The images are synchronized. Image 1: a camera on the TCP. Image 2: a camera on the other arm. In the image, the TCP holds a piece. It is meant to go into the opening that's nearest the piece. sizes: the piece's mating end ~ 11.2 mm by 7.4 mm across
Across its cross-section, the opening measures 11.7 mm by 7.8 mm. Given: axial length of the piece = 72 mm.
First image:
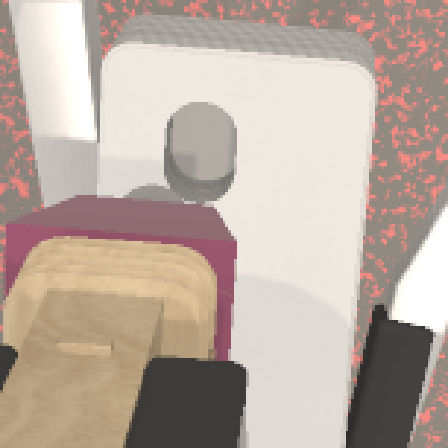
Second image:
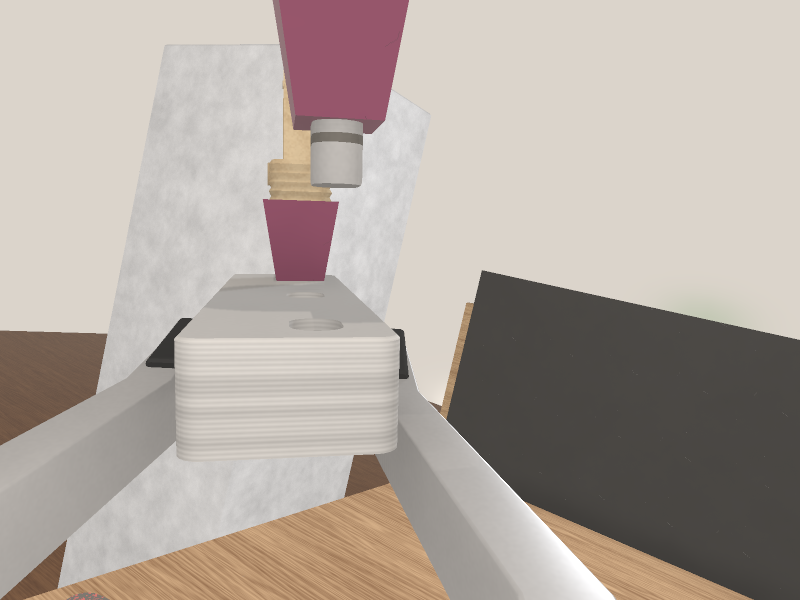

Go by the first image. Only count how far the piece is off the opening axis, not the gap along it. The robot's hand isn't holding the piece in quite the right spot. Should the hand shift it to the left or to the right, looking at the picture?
It should shift it to the right.
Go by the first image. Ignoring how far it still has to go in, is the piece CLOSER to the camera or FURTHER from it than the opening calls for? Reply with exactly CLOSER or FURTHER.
FURTHER
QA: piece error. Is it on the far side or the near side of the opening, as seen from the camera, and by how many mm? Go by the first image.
Far side, 3.8 mm
